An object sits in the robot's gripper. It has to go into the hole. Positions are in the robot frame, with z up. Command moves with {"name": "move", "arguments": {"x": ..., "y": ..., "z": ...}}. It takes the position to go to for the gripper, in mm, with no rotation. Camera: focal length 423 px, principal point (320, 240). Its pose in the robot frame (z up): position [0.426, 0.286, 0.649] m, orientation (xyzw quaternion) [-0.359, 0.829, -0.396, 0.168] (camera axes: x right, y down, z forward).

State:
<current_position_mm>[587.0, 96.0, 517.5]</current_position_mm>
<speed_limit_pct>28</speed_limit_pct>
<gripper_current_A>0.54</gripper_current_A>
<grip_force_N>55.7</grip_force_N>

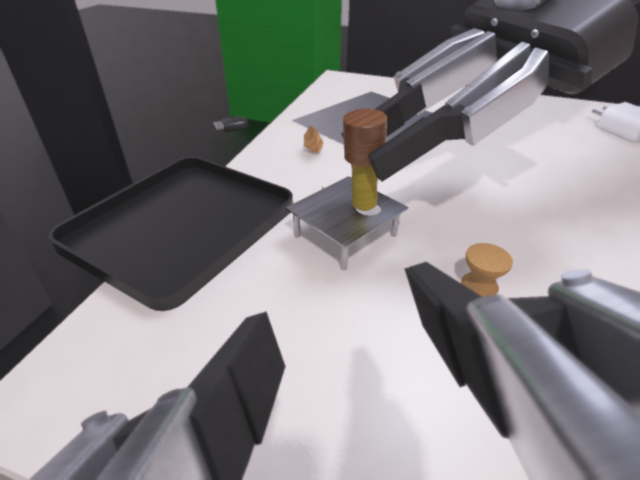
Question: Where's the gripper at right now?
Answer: [587.0, 96.0, 517.5]
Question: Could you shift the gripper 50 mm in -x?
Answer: {"name": "move", "arguments": {"x": 537.0, "y": 96.0, "z": 517.5}}
